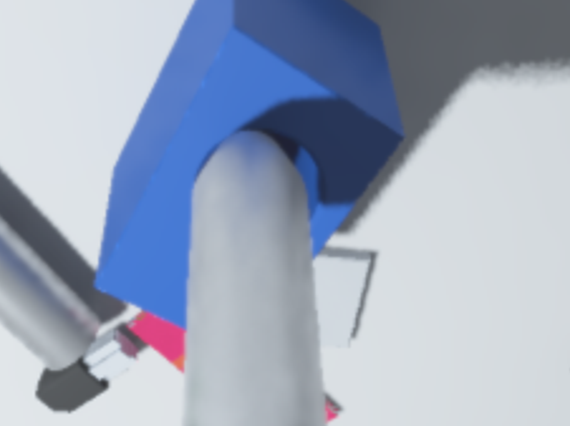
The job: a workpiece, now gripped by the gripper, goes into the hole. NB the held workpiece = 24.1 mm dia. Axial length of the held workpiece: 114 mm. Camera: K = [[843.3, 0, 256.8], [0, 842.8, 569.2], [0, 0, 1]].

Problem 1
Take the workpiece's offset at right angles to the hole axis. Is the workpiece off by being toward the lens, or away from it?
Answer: Toward the lens, 9 mm.
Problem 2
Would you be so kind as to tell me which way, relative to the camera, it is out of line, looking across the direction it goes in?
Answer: Toward the camera
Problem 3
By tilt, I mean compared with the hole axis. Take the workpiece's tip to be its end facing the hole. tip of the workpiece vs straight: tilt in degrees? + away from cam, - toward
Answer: -2°
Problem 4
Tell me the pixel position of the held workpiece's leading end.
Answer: (248,165)
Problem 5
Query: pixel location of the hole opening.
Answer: (260,195)
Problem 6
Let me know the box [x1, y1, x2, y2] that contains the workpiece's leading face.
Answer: [214, 130, 283, 197]
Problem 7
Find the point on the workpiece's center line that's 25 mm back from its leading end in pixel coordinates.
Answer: (250,233)
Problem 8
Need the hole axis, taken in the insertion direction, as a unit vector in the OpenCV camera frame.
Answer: [-0.01, -0.81, 0.59]
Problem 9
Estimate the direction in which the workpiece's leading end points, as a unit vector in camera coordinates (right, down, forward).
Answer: [-0.02, -0.83, 0.56]
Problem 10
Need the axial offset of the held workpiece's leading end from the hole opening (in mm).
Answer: 3
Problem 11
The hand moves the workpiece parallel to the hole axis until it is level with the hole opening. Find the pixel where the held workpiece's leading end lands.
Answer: (248,158)
